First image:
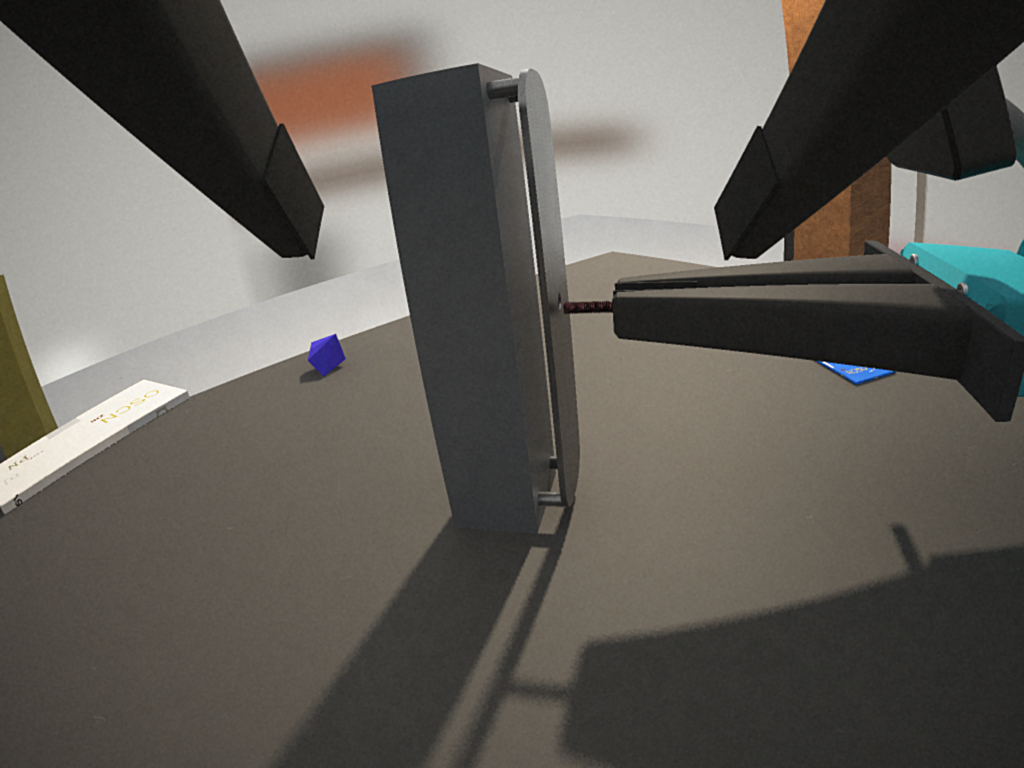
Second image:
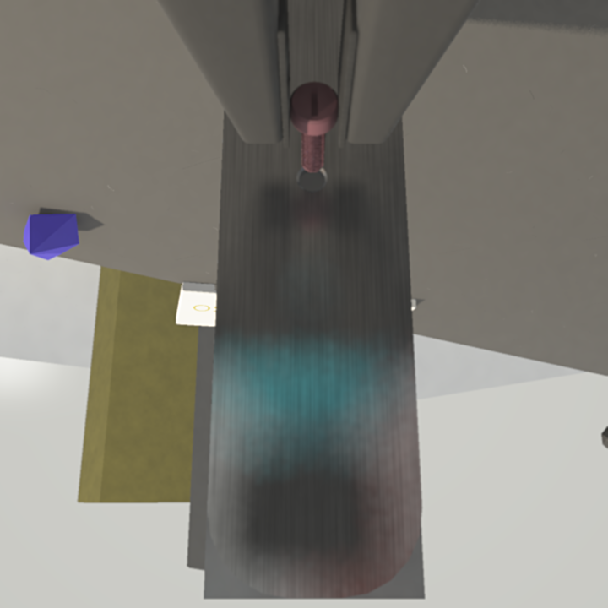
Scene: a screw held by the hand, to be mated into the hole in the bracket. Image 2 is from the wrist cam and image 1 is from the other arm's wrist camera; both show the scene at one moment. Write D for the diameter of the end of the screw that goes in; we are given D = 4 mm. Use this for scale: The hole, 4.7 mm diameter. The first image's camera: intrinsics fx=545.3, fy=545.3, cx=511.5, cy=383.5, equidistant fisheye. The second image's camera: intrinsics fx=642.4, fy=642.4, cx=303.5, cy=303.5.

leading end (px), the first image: (564, 308)
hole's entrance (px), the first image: (559, 300)
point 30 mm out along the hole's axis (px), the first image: (658, 298)
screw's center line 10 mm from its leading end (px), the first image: (596, 307)
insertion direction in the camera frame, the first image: [-0.96, 0.00, 0.27]
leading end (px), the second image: (312, 163)
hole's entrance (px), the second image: (311, 178)
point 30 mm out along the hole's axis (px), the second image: (314, 71)
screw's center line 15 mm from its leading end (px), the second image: (314, 115)
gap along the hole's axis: 1.2 mm
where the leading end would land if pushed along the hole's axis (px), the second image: (312, 166)
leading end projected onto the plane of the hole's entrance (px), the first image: (560, 308)
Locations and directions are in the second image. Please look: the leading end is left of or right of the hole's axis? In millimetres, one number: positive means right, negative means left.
+0.1
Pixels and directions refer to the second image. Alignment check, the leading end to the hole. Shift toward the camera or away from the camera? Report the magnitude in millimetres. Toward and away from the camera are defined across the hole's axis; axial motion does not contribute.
toward, 2.4 mm
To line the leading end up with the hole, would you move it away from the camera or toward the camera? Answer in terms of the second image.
toward
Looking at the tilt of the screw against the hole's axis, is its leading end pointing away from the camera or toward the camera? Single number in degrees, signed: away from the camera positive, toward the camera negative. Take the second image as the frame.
0
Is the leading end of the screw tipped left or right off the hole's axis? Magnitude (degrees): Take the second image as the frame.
0°
